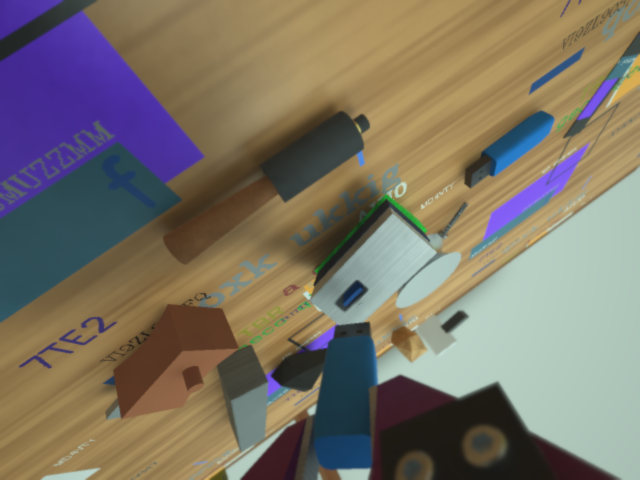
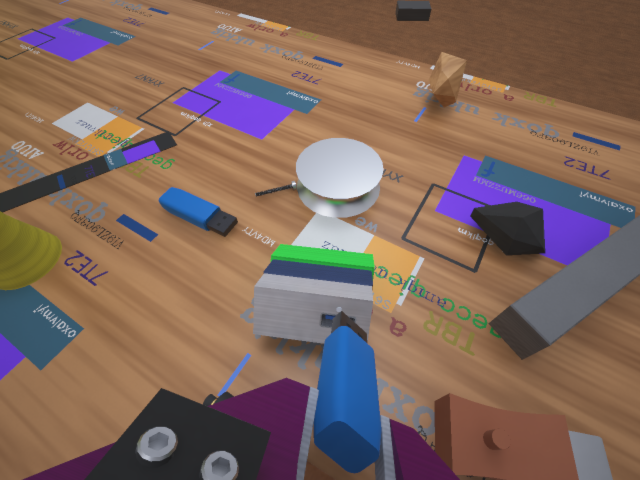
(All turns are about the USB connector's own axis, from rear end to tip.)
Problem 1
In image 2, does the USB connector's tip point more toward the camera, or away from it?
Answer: away

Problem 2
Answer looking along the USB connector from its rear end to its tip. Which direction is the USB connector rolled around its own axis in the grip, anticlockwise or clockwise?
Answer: clockwise

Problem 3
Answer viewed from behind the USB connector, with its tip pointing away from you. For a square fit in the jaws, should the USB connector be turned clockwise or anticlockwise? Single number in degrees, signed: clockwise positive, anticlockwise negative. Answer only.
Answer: -22

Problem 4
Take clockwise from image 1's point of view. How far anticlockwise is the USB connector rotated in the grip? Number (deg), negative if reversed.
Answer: -22

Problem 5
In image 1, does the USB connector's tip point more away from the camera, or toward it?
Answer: away
